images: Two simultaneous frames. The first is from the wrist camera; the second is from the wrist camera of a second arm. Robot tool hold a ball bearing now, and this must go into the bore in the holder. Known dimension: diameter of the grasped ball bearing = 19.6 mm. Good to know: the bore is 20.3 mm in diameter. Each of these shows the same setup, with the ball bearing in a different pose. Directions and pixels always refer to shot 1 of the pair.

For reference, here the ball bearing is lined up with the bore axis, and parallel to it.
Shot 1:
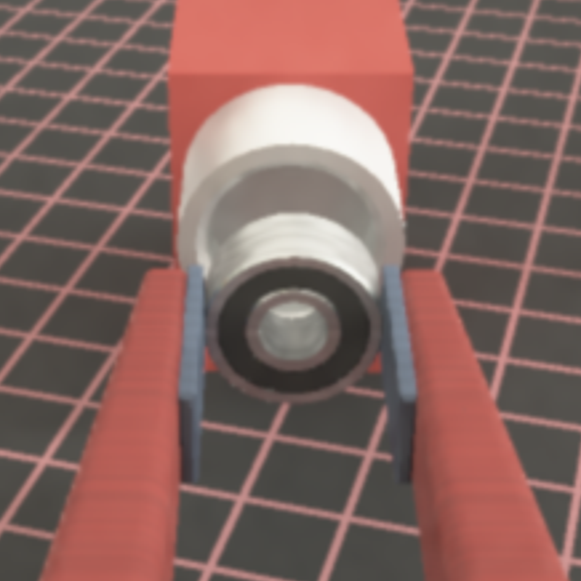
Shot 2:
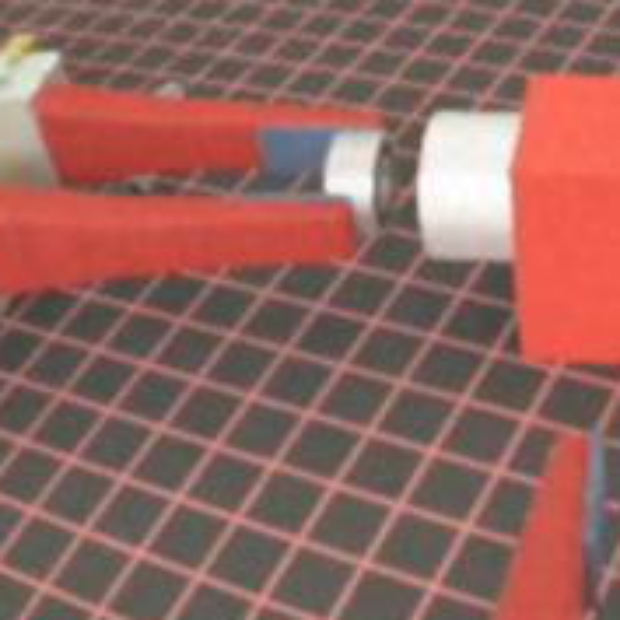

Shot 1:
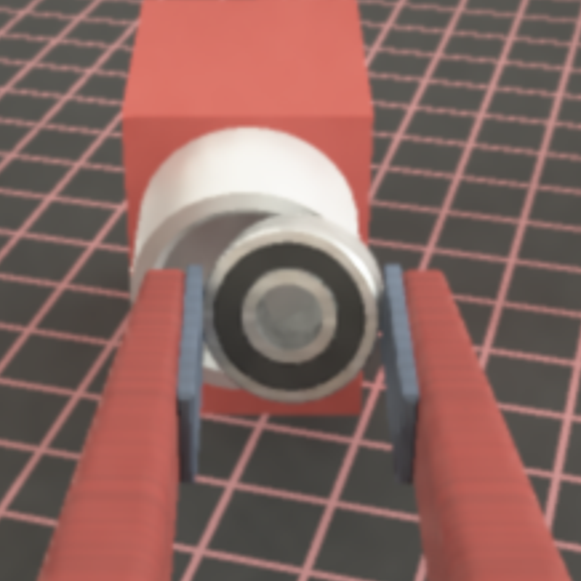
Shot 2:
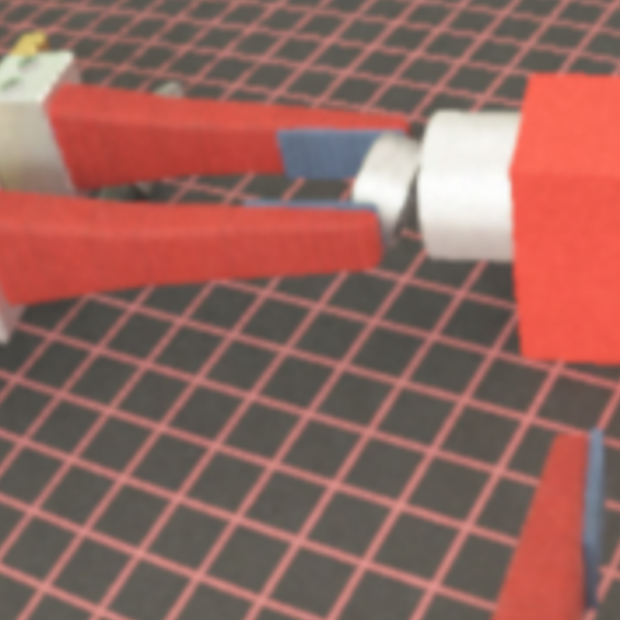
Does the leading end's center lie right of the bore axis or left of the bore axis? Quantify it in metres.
right, 0.006 m

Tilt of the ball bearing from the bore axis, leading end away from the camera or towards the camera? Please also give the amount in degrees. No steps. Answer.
away, 19 degrees

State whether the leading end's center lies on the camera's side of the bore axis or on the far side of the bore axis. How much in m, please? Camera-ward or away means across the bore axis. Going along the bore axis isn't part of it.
camera's side, 0.002 m

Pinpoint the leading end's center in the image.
[297, 298]

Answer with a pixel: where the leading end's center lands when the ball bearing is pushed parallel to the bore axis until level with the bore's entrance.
[297, 282]

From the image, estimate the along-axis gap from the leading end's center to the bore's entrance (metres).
0.003 m

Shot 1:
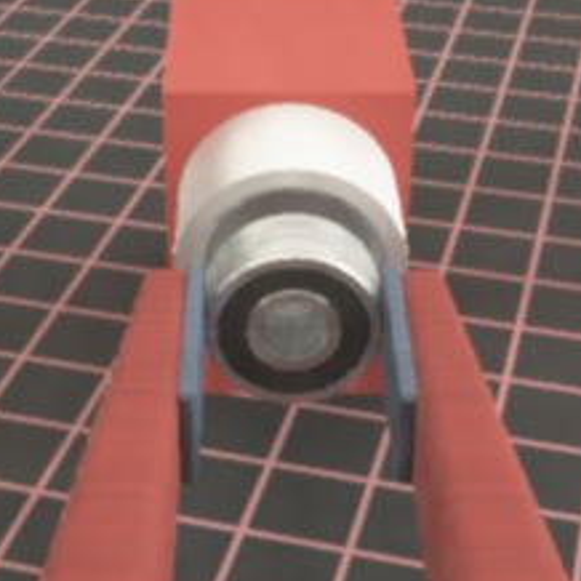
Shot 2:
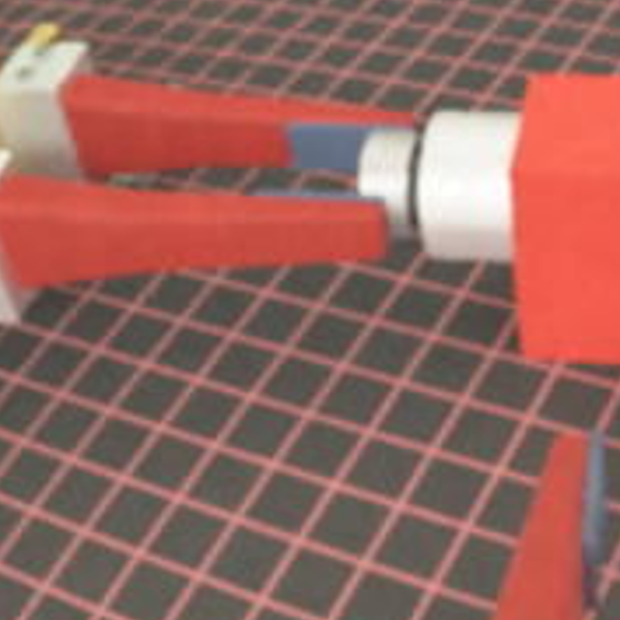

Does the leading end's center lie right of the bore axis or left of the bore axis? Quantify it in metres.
0.000 m

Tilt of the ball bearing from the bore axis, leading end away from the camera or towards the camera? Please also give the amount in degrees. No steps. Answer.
0 degrees

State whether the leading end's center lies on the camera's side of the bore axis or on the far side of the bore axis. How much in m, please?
0.000 m

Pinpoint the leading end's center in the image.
[291, 289]

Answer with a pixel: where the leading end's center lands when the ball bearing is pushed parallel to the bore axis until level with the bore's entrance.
[290, 272]

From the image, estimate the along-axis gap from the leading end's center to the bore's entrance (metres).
0.004 m

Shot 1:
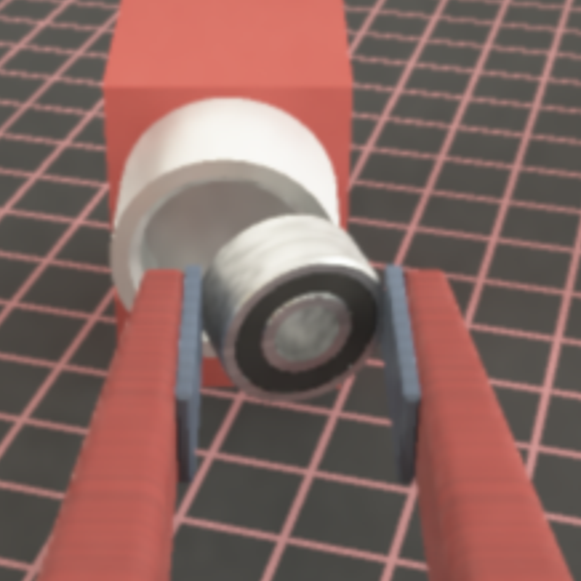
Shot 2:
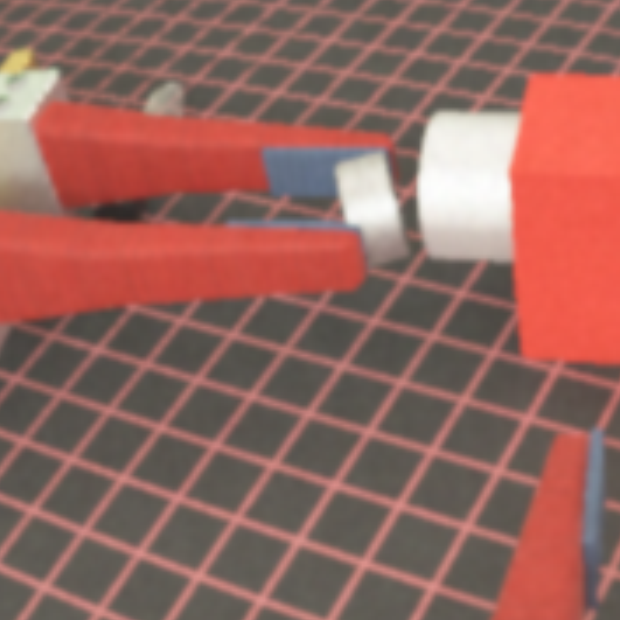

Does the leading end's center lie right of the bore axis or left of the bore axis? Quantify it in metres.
right, 0.006 m

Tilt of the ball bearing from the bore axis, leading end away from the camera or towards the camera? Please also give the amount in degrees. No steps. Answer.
towards, 6 degrees

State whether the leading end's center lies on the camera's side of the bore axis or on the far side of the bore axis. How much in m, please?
0.000 m

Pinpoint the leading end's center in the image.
[279, 288]

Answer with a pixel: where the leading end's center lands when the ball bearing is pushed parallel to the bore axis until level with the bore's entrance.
[278, 259]

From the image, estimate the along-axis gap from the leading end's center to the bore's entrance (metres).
0.006 m

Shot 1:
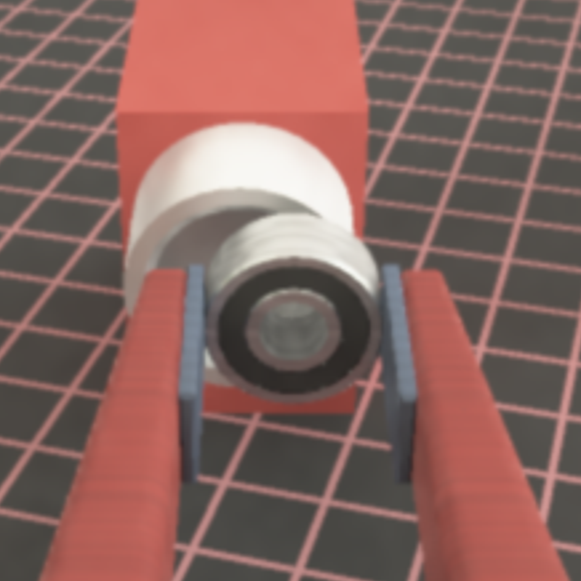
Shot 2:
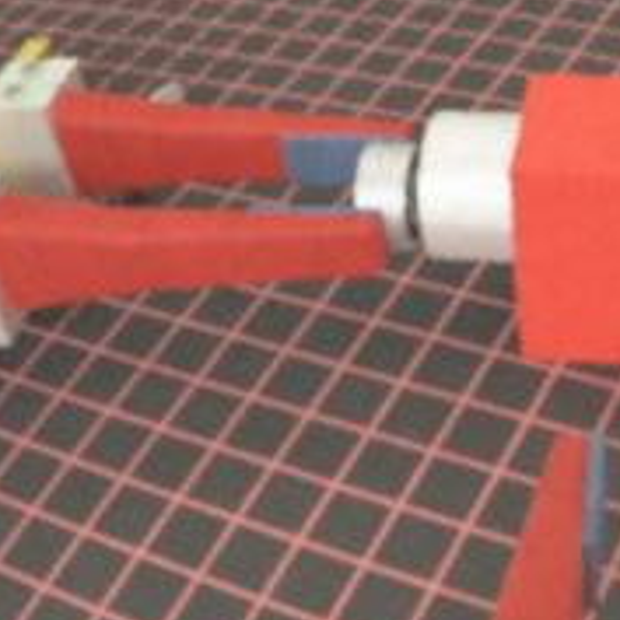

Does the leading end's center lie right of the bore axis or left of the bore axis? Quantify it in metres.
right, 0.006 m

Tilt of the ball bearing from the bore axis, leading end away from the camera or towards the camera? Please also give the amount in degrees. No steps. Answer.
0 degrees

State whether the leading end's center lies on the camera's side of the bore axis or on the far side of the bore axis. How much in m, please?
camera's side, 0.002 m

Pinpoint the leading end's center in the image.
[292, 290]

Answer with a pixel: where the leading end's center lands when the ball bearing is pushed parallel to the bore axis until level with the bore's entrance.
[291, 278]

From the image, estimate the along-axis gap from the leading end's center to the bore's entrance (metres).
0.003 m

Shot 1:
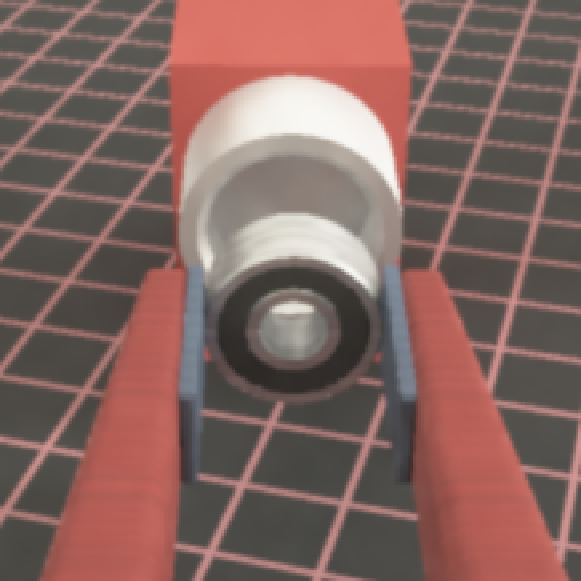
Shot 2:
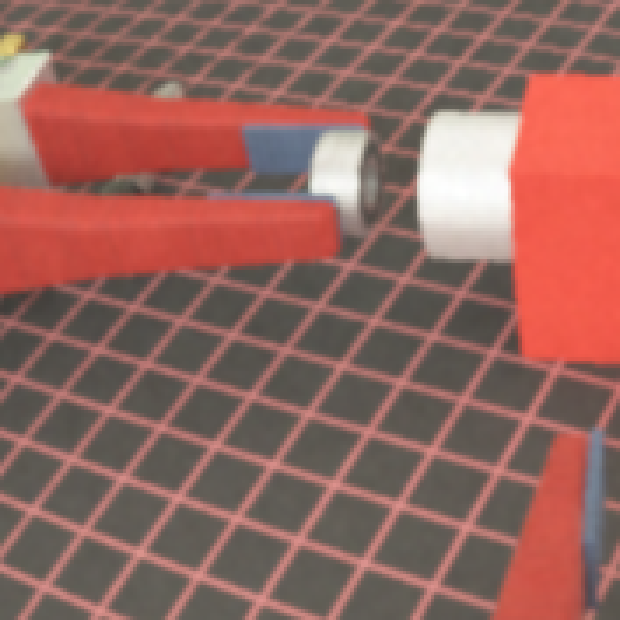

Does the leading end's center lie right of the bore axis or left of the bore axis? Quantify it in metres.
0.000 m

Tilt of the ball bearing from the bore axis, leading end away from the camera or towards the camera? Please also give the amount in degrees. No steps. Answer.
0 degrees

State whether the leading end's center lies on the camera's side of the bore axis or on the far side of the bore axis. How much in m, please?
0.000 m

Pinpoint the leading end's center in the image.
[292, 290]

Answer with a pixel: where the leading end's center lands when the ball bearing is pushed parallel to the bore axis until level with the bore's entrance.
[290, 234]

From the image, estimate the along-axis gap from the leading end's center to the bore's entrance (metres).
0.013 m
